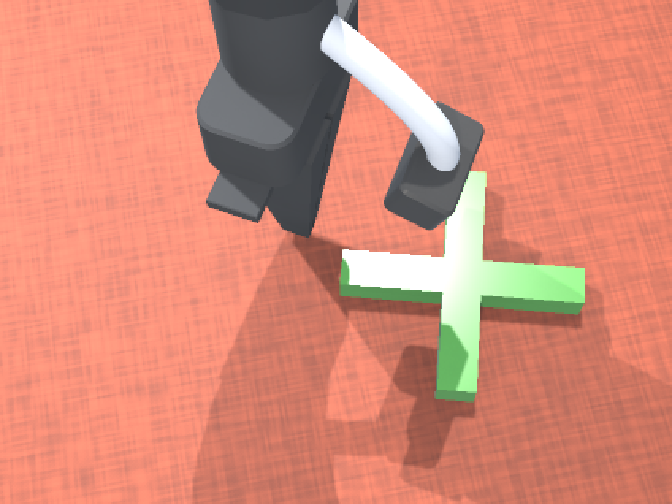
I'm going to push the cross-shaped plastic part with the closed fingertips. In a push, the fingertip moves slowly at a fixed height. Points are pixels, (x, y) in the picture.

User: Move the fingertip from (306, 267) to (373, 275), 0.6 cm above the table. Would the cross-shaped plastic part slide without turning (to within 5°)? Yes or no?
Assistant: Yes
